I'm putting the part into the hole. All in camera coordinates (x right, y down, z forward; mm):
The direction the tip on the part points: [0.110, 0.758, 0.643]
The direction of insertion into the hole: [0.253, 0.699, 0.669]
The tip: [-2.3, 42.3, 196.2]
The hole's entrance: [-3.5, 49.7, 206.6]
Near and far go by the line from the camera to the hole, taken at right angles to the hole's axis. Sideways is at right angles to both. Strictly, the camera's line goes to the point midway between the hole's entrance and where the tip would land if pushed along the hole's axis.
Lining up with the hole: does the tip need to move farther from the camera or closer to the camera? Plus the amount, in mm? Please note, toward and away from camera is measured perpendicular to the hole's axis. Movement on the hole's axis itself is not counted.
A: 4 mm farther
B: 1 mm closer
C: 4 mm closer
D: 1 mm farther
A
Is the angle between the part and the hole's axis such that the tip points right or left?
left
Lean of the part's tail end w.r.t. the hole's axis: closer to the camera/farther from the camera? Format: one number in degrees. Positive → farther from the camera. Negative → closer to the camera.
0
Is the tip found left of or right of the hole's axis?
right
